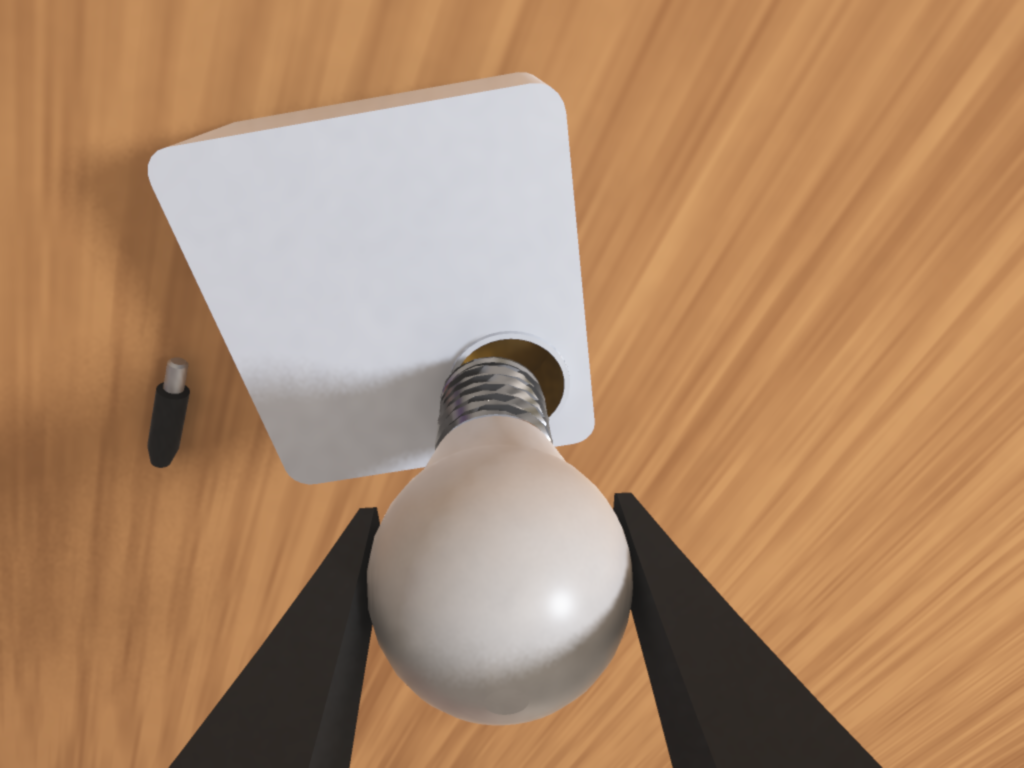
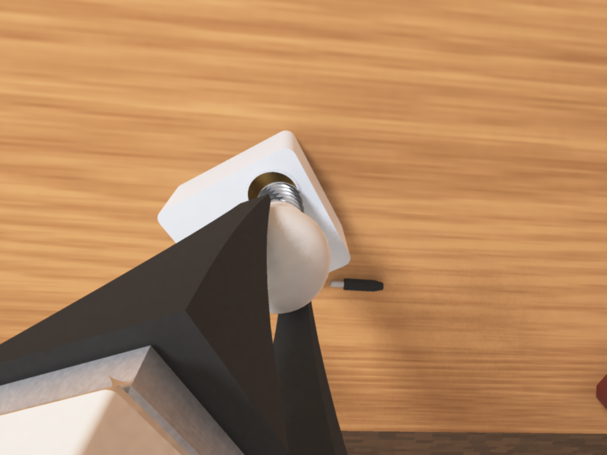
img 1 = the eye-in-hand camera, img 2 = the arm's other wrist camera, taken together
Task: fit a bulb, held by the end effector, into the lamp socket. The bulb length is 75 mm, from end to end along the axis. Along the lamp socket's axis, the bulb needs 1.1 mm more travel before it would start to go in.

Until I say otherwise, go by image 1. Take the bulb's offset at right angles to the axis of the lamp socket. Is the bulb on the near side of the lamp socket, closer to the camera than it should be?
No
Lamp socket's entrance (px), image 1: (509, 388)
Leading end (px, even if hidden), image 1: (492, 399)
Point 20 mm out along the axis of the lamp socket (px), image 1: (514, 436)
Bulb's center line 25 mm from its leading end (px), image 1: (495, 463)
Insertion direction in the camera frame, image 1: [-0.06, -0.52, 0.85]
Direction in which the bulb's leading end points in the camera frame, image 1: [-0.06, -0.52, 0.85]
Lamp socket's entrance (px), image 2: (273, 195)
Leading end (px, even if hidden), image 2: (280, 202)
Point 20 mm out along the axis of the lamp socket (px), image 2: (271, 212)
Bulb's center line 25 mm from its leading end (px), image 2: (278, 224)
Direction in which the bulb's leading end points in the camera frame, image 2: [-0.04, -0.50, 0.87]
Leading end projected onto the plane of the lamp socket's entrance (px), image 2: (280, 201)
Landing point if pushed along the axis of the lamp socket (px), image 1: (491, 397)
